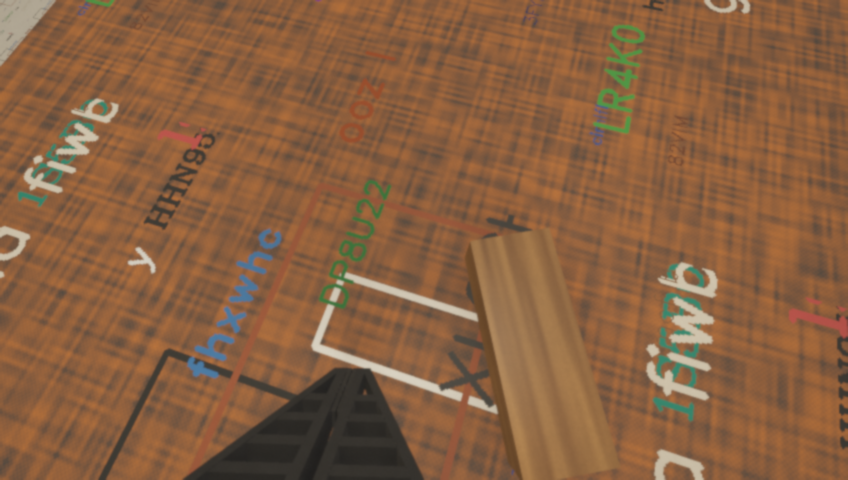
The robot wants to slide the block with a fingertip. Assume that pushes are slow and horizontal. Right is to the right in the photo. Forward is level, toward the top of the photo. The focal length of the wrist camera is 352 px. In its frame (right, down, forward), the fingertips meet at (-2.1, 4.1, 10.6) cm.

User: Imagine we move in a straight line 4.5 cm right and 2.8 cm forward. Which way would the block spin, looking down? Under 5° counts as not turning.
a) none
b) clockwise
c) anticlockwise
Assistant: b

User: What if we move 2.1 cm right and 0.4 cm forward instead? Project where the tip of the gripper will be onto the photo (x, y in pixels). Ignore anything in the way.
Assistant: (422, 360)

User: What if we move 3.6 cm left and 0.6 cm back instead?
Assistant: (230, 397)

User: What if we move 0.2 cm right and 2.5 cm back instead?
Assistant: (354, 470)
